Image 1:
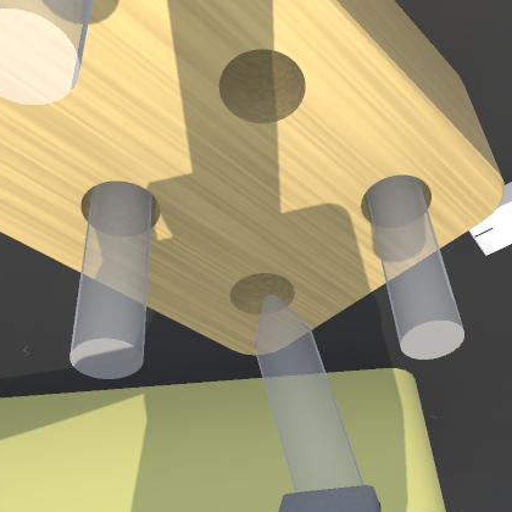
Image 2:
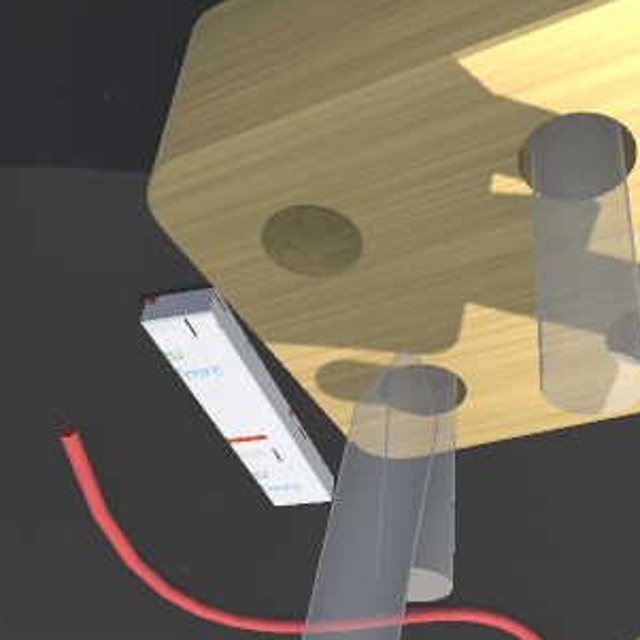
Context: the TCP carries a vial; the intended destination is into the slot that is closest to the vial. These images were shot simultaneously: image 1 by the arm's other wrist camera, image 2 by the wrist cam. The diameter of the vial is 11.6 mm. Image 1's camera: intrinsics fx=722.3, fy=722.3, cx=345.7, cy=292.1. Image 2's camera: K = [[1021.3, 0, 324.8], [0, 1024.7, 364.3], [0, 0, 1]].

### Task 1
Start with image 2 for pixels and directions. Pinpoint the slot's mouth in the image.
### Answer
[311, 242]
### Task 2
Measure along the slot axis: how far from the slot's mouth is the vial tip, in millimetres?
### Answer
14.8 mm
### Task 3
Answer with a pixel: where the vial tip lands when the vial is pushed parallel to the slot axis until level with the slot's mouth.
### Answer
[413, 273]
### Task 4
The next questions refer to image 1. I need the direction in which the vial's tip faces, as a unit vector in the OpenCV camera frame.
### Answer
[-0.30, -0.78, 0.54]
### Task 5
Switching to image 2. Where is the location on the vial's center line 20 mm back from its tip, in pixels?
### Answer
[382, 482]
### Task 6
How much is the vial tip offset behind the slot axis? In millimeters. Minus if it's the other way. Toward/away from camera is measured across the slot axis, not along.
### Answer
4.6
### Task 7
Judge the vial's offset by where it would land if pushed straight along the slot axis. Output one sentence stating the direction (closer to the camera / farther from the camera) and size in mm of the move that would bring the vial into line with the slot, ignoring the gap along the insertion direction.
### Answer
Move it 4.6 mm closer to the camera.
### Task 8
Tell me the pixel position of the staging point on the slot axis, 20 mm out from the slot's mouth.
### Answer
[296, 350]
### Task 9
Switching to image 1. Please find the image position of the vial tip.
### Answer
[270, 299]
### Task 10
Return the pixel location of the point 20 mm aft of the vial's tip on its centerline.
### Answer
[296, 383]
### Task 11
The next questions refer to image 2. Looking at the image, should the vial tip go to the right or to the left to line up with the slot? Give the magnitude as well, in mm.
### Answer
15.4 mm left
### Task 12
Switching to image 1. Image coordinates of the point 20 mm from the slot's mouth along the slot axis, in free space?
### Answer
[268, 365]
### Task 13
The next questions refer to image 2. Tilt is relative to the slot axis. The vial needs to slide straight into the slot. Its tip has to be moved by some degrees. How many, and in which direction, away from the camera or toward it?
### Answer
9 degrees, away from the camera.
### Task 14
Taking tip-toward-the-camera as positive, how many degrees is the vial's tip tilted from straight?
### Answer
9 degrees
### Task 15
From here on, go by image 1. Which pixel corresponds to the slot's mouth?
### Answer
[262, 294]
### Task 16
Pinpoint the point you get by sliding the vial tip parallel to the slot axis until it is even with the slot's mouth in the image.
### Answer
[265, 246]
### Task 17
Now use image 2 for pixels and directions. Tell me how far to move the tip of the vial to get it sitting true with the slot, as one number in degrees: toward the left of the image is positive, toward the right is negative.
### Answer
7°
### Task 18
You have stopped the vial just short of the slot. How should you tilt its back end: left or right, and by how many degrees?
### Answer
Right, 7°
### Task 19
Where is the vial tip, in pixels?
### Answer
[409, 352]
